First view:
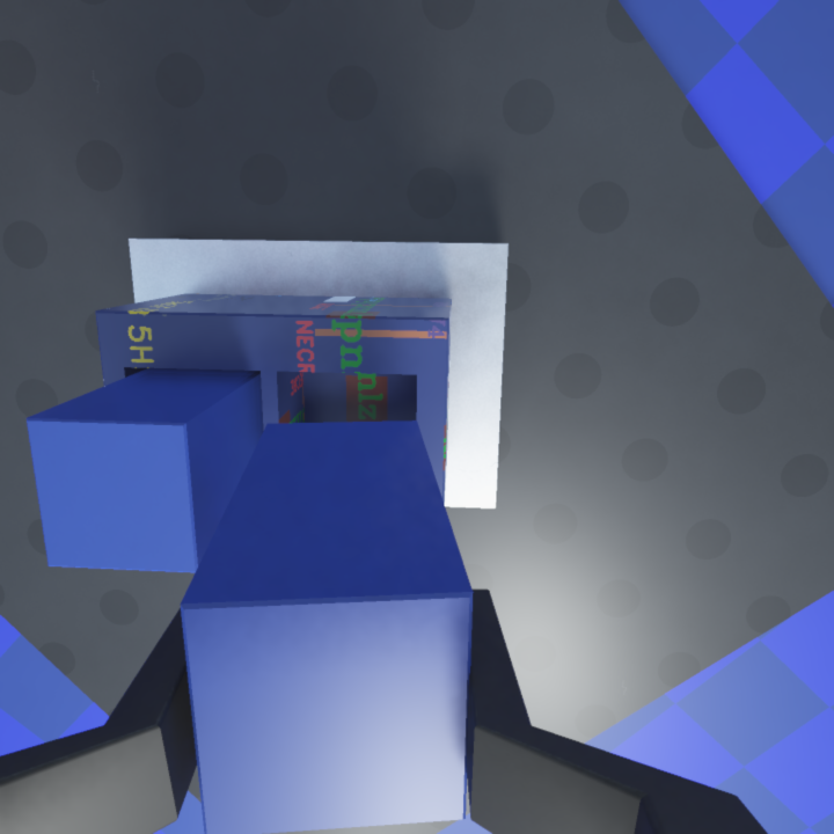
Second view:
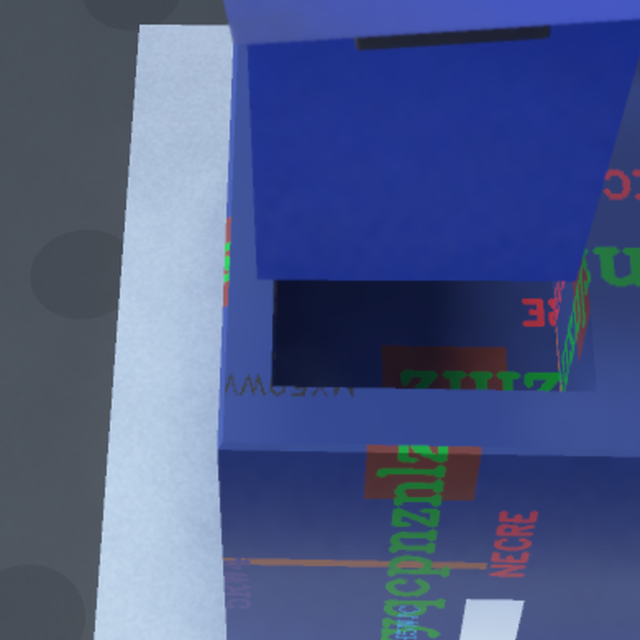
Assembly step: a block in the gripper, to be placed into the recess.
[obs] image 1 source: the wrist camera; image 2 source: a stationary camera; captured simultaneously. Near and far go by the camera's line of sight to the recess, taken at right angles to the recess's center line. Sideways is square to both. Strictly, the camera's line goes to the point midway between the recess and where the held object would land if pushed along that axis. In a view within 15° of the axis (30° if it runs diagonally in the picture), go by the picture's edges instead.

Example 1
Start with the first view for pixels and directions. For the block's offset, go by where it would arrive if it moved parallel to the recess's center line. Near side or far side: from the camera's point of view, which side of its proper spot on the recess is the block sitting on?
Far side
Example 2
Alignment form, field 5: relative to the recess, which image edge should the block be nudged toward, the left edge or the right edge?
Left edge
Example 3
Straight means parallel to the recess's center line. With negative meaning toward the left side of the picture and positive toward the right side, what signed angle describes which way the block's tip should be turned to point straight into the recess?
+8°
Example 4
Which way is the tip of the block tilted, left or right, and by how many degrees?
Left, 8 degrees
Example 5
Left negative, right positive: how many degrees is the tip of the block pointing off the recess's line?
-8°
